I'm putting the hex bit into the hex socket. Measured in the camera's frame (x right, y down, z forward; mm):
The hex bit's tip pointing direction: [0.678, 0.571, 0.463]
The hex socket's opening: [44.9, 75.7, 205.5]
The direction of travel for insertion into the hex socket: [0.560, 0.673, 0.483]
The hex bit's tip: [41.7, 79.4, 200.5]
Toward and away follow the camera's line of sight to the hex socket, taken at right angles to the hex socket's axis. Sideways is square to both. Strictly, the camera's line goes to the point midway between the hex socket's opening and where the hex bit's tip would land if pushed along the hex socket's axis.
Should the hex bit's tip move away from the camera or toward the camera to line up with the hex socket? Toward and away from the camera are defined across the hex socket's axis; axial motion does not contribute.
Away
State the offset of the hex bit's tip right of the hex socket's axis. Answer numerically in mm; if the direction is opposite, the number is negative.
-5.3
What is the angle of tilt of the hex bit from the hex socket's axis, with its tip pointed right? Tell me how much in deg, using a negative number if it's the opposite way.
9
